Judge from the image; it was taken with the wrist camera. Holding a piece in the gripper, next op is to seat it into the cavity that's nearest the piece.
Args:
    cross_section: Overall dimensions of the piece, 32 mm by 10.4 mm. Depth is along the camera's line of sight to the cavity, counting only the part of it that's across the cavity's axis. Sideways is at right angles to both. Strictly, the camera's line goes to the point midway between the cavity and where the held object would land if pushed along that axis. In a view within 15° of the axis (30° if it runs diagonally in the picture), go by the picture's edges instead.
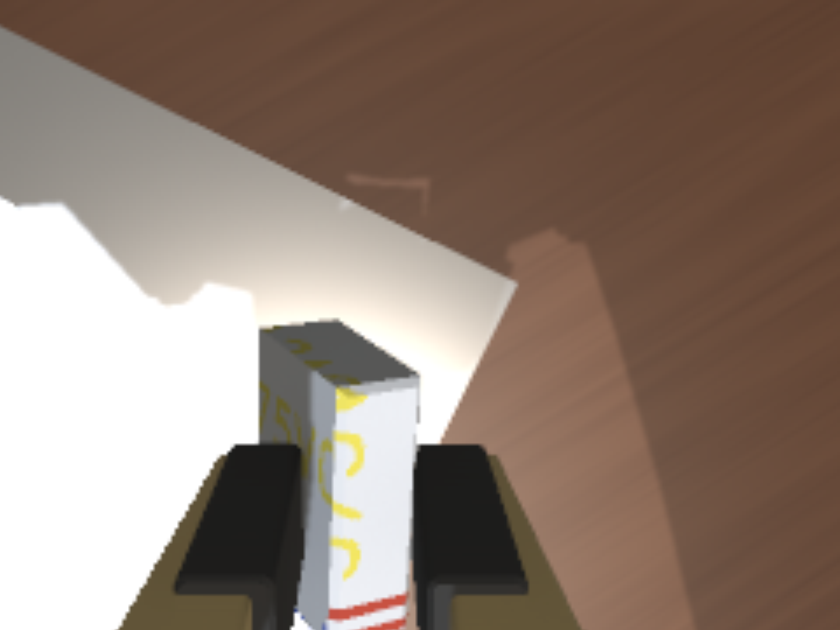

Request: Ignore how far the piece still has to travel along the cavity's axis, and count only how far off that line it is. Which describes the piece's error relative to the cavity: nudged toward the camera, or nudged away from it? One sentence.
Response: It's nudged toward the camera.
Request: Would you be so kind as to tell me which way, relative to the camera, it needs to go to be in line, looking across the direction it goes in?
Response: Away from the camera
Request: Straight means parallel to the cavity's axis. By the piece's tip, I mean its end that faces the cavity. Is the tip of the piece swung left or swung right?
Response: It's swung left.
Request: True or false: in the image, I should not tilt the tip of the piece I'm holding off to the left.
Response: True
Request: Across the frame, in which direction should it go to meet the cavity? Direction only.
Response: left
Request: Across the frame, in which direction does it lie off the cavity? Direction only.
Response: right
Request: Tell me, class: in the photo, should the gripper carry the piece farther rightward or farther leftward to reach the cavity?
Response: It should carry it farther leftward.
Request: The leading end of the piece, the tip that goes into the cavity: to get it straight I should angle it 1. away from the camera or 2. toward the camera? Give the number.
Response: 1
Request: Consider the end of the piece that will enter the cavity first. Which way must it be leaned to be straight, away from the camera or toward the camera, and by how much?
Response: Away from the camera, 12°
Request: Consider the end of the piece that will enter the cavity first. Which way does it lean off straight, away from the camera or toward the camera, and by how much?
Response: Toward the camera, 12°
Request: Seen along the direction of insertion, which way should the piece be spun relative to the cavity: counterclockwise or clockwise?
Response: It should be spun clockwise.
